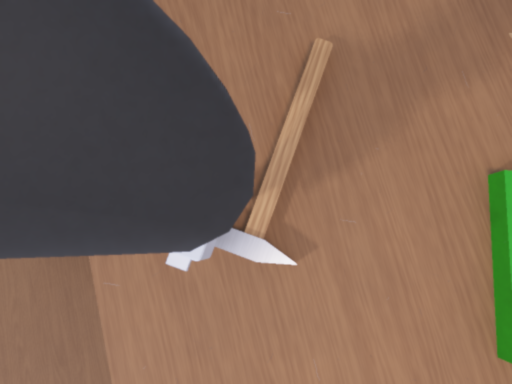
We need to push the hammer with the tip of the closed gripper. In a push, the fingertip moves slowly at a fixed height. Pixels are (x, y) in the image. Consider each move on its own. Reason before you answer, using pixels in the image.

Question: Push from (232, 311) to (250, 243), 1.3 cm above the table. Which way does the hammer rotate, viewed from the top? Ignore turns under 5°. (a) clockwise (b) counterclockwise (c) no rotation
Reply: Center of mass: (253, 228)
The line of the push goes through the center of mass.
That leaves almost no lever to turn it.
Answer: c

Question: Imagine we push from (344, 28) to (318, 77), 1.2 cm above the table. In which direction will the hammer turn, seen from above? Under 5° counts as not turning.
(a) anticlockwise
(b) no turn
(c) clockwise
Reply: Center of mass: (253, 228)
Looking along the push, its line passes 1.4 cm right of the center of mass.
The fingertip meets that side 40° from head-on, so it slides along it, and the force ends up near the center of mass.
Answer: b

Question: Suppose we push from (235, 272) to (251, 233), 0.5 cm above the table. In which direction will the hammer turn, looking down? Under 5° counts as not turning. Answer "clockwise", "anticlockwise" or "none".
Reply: Center of mass: (253, 228)
Looking along the push, its line passes 0.1 cm left of the center of mass.
That leaves almost no lever to turn it.
Answer: none
